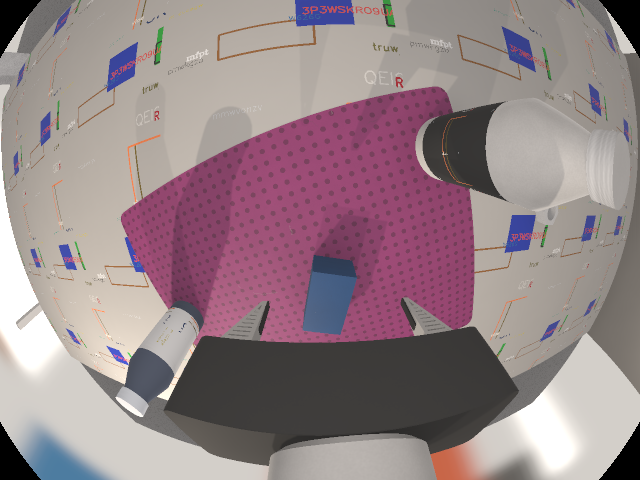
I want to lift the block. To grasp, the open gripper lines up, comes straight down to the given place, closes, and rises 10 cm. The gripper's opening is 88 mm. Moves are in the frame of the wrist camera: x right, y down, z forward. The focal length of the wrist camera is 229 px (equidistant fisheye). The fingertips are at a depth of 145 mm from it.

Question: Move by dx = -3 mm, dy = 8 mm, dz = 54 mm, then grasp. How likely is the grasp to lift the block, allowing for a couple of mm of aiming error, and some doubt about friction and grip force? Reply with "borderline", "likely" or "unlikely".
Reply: likely

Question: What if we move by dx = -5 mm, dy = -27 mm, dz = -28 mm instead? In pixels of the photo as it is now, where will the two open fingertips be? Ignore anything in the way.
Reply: (247, 268) and (411, 265)

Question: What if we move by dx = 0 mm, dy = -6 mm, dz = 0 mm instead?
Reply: (269, 294) and (401, 291)
